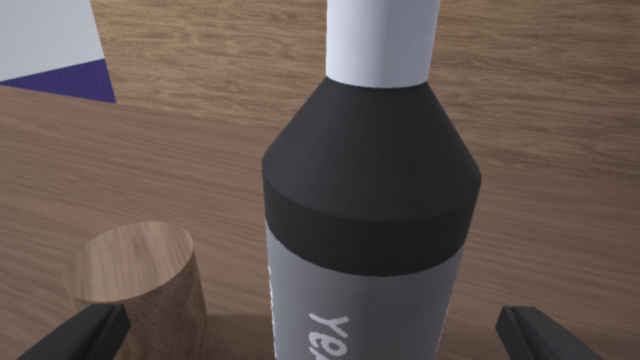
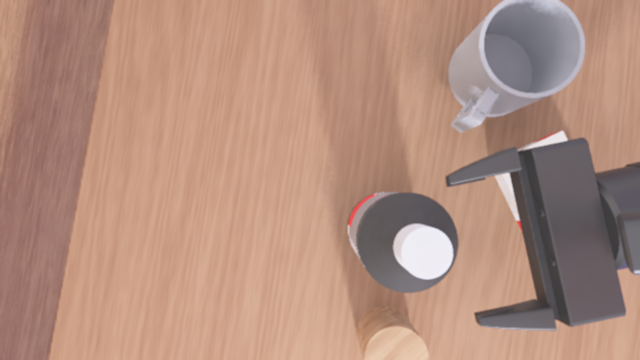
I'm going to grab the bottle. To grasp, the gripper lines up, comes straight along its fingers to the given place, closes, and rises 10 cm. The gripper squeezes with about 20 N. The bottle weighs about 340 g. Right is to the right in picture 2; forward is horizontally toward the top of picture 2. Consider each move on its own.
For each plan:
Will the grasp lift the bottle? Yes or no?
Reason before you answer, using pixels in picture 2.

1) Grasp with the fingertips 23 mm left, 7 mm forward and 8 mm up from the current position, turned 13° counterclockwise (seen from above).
Open fingertips: [404, 181] and [460, 302]
Their height above the table: 107 mm
Way in: clear.
The fingers overlap it by 15 mm from their tips.
They meet a corner or a slope.
That's too steep for friction to hold.
Answer: No

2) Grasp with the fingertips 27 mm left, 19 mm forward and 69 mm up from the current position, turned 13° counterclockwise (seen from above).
Open fingertips: [417, 156] and [487, 306]
Their height above the table: 168 mm
Way in: clear.
Between the pads: nothing. They close 5 mm short of it.
Answer: No
